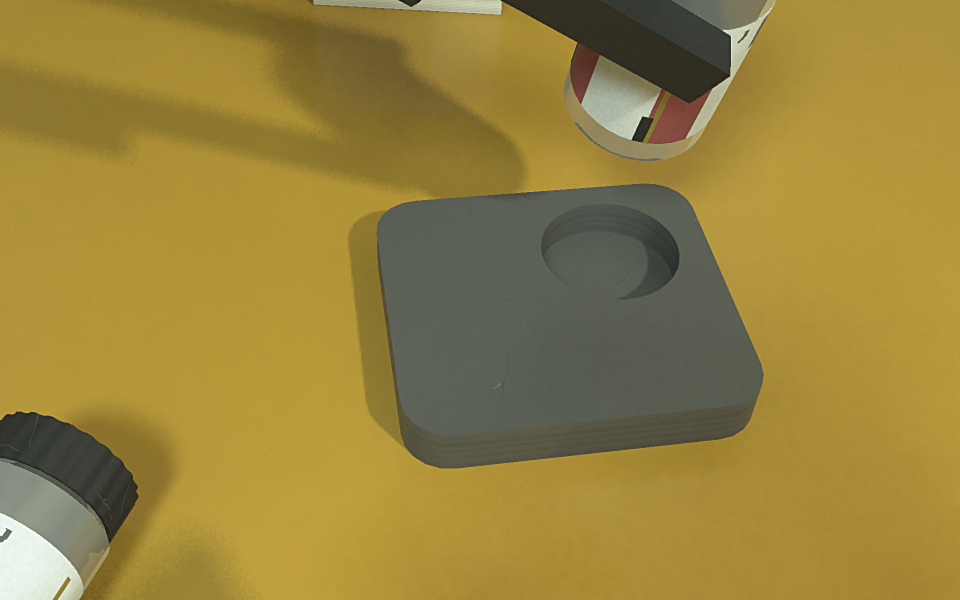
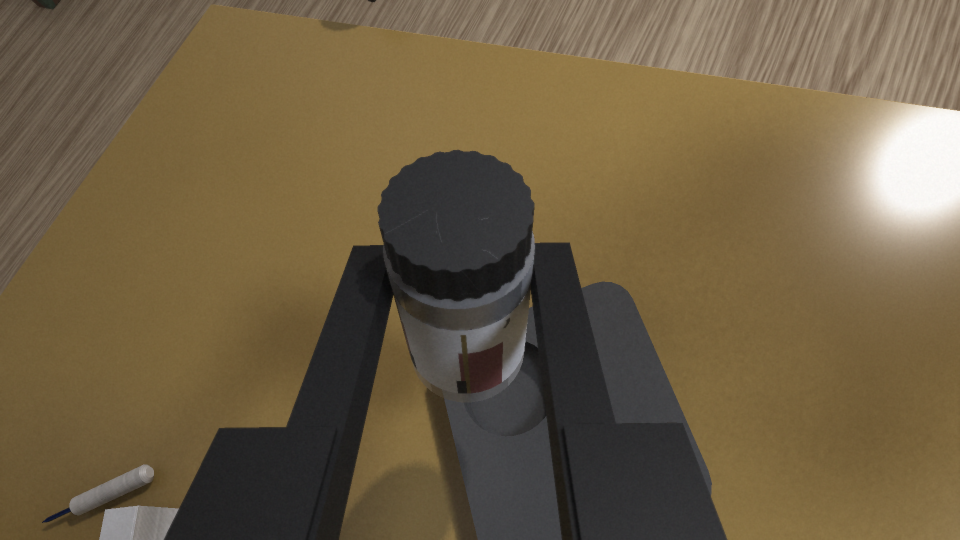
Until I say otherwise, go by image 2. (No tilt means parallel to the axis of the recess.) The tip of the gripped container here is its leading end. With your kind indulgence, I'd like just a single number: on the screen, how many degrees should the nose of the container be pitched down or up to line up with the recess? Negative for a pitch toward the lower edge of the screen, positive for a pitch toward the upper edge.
+8°
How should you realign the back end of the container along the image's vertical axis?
Tilt it down
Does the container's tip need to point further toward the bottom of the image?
No
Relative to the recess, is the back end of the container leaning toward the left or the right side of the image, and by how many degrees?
Toward the right side, 16 degrees
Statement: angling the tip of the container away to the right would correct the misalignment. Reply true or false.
true
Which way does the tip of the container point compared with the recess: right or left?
Left
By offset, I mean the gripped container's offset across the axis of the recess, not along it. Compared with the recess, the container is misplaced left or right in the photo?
Left
